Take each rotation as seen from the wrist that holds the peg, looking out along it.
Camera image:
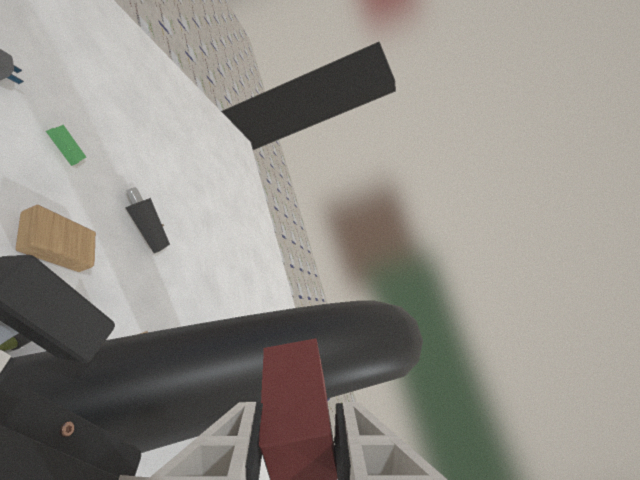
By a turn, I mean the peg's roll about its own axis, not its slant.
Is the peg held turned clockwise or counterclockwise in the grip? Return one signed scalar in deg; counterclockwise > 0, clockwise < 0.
+10
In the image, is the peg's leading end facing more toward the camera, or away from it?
away
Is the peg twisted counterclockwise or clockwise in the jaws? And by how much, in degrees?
10 deg counterclockwise
